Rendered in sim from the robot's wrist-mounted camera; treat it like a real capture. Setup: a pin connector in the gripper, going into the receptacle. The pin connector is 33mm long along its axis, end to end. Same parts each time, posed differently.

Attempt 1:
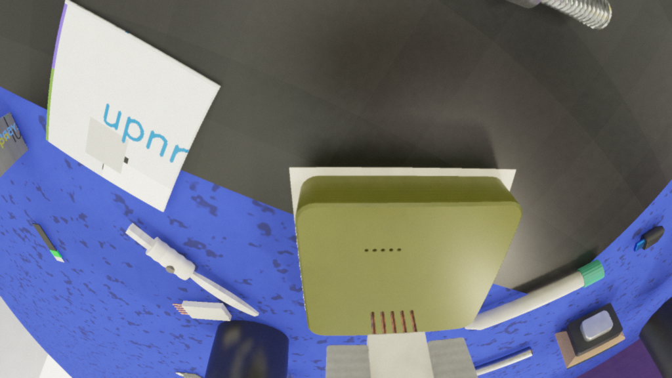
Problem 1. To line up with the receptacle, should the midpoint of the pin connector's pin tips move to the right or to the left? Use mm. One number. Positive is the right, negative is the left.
0
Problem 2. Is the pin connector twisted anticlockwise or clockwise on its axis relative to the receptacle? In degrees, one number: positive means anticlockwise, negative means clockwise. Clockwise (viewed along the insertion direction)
0

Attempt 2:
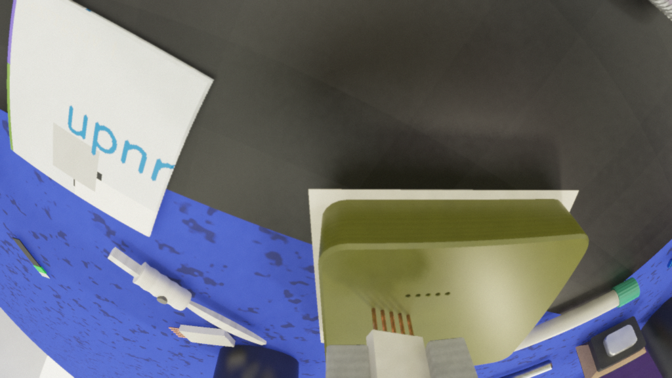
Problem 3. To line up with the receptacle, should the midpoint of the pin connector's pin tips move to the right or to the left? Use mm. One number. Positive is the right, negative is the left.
10
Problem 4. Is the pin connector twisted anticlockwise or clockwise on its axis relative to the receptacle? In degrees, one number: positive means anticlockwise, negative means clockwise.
-21

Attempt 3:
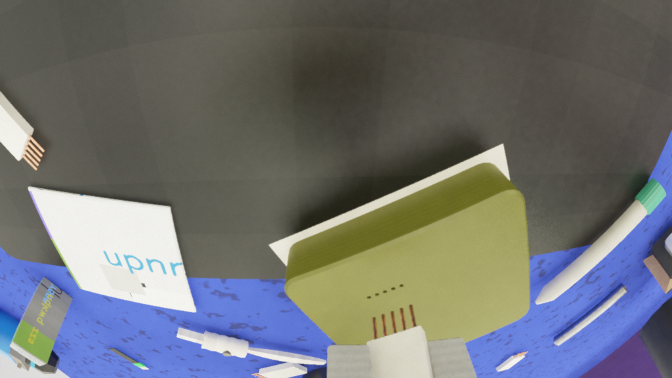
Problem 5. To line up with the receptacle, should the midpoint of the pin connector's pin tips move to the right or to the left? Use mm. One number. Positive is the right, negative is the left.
-1
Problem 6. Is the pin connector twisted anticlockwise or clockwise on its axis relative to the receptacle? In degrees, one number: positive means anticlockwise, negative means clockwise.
2

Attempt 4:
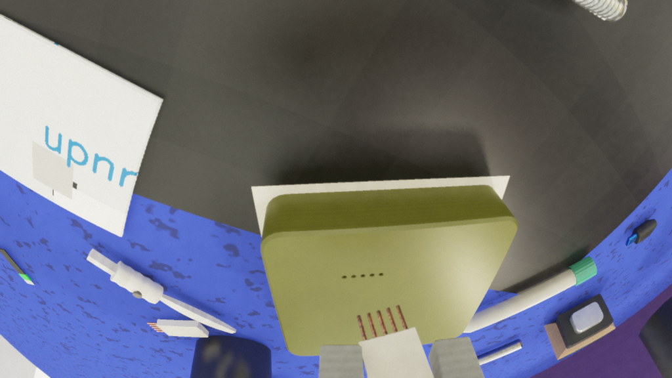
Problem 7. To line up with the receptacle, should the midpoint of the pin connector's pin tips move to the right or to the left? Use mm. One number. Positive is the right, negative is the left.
-2
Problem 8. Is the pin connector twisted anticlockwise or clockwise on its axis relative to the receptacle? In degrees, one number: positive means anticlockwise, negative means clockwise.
6

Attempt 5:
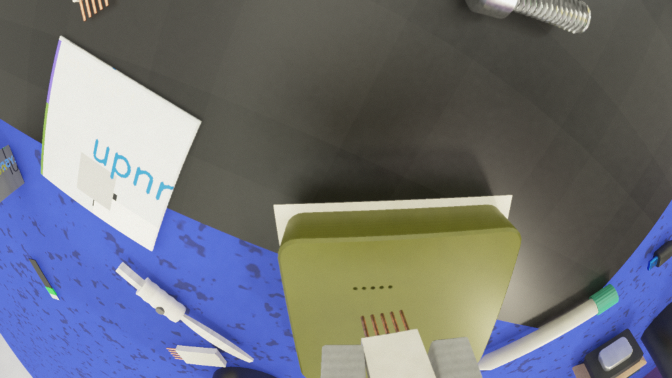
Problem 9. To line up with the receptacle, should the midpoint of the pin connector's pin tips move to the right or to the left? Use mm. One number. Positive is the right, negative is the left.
-1
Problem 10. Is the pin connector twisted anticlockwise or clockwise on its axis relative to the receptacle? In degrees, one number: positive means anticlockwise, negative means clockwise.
-1
